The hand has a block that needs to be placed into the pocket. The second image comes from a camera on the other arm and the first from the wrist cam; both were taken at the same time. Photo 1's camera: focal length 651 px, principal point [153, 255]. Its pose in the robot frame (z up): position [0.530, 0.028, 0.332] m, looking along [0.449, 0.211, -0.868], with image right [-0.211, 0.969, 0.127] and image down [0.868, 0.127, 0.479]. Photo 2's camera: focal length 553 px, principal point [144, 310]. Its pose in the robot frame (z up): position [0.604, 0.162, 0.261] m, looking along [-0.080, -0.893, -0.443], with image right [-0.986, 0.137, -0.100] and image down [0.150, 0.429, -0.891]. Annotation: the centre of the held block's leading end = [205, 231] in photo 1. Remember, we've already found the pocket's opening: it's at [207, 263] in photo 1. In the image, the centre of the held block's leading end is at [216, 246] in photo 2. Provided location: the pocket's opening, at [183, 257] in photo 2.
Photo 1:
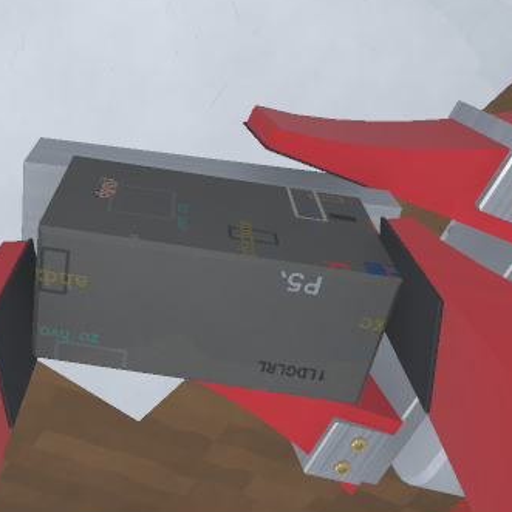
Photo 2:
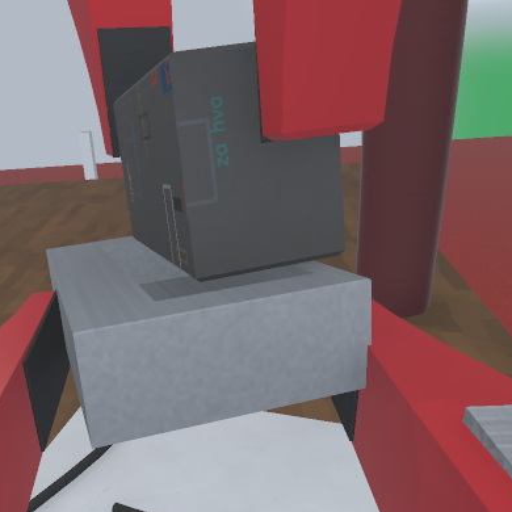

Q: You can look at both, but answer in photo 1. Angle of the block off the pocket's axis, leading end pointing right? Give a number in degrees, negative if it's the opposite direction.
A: 1
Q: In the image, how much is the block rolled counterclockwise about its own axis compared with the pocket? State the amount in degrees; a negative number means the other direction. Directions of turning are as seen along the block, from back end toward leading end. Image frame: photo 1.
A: -1
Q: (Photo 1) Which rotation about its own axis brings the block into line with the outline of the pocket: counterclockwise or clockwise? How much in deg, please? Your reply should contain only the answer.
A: Counterclockwise, 1°
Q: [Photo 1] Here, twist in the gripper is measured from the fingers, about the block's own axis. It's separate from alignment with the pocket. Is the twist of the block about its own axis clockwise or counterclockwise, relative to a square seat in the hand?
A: Clockwise
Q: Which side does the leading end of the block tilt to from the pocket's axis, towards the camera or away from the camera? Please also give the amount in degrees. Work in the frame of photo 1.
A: Towards, 1°
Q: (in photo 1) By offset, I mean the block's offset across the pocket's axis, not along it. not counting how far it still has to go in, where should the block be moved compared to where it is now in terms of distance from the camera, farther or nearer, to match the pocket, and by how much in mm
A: farther, 7 mm
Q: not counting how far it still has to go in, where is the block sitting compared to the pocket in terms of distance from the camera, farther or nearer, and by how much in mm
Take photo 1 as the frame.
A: nearer, 7 mm
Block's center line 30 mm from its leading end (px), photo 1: [207, 318]
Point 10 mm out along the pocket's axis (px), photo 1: [209, 288]
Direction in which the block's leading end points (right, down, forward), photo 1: [0.06, -0.47, 0.88]
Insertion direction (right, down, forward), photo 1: [0.05, -0.45, 0.89]
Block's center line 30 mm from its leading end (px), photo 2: [197, 81]
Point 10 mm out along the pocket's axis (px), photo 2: [178, 204]
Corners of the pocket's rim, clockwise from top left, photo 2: [100, 247], [201, 231], [314, 273], [154, 301]
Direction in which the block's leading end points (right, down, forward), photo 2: [0.15, 0.95, 0.27]
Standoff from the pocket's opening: 1 mm
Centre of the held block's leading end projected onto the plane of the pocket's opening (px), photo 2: [216, 250]
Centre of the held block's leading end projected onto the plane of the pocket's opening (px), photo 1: [205, 230]
